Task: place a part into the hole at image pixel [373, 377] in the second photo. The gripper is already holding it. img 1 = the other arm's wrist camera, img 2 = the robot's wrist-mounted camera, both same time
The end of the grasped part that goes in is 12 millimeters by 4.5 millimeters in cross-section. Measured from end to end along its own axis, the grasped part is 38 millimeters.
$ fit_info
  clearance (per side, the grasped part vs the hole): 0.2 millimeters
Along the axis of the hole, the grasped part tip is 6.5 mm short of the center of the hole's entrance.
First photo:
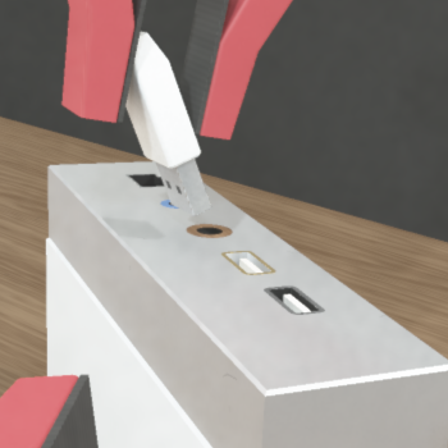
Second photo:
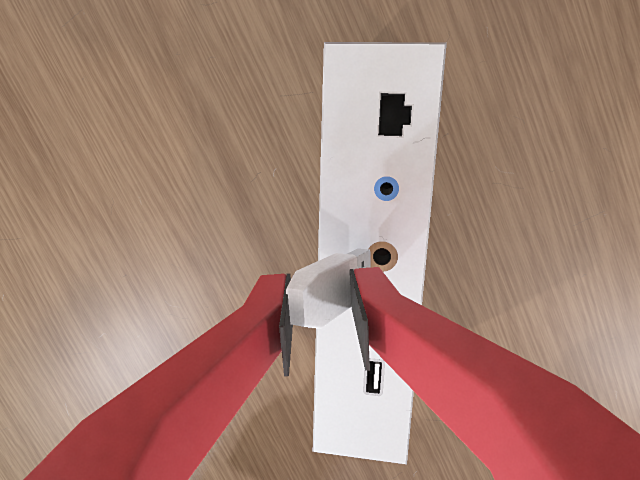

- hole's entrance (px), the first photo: x=293, y=300
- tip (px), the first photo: x=191, y=206
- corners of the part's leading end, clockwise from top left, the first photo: x=171, y=204, x=188, y=196, x=212, y=208, x=194, y=217
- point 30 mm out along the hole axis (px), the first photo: x=305, y=141
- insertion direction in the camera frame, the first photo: [-0.08, 0.94, 0.34]
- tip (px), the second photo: x=364, y=267
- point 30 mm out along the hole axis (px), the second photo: x=369, y=435
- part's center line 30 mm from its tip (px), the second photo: x=313, y=296
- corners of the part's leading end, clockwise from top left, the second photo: x=357, y=248, x=370, y=249, x=371, y=287, x=358, y=285
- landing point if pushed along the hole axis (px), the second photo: x=365, y=261
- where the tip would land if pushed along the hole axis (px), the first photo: x=190, y=235
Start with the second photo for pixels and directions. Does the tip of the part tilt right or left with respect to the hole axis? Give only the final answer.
right
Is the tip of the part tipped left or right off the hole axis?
right
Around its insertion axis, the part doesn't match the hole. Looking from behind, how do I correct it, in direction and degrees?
Clockwise by 5.3°
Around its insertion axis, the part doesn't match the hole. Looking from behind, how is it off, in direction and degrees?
Counter-clockwise by 5.3°
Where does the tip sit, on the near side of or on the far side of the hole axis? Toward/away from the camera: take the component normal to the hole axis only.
near side
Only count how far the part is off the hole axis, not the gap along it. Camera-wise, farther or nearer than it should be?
Nearer
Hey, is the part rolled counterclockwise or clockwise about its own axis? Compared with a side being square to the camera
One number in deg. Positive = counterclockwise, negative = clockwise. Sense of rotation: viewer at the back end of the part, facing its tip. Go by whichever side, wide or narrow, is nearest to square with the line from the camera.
-32.2
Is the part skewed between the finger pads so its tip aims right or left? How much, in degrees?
right, 31.8°
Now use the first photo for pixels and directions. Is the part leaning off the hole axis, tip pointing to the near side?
no
